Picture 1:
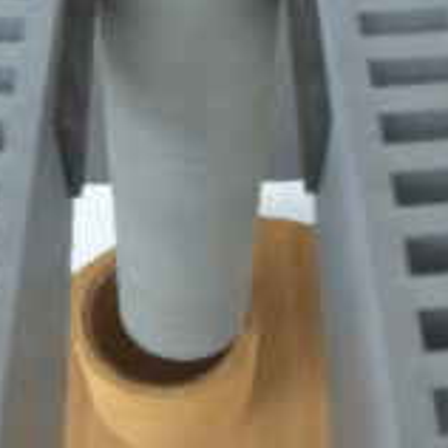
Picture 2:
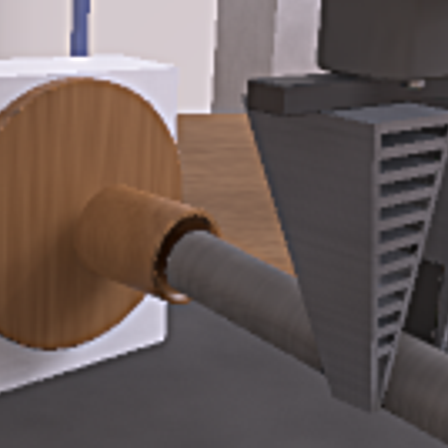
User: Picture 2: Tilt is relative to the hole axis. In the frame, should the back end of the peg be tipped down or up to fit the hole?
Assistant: up

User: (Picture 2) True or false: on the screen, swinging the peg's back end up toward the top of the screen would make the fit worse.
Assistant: False

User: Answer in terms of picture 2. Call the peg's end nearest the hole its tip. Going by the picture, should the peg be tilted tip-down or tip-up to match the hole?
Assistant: tip-down

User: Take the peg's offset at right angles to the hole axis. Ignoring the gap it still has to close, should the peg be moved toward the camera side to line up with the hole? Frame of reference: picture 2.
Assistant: No

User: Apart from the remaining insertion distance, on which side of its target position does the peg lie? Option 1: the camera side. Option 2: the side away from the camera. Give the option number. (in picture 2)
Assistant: 1

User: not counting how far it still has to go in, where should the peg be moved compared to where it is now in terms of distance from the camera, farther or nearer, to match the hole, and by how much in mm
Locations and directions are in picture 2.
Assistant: farther, 3 mm
